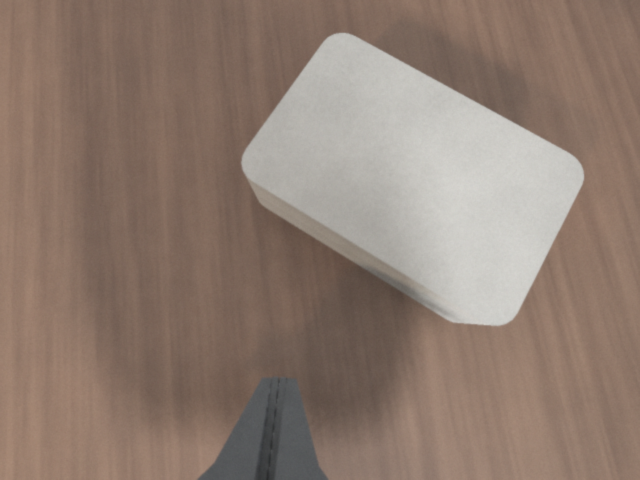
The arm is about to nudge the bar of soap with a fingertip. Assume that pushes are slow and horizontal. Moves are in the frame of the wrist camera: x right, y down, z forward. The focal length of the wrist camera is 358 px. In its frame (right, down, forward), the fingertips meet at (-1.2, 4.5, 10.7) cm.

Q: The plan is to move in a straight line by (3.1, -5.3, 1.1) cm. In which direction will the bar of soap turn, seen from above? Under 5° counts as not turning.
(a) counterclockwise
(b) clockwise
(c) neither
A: c

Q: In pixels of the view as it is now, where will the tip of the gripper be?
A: (377, 215)
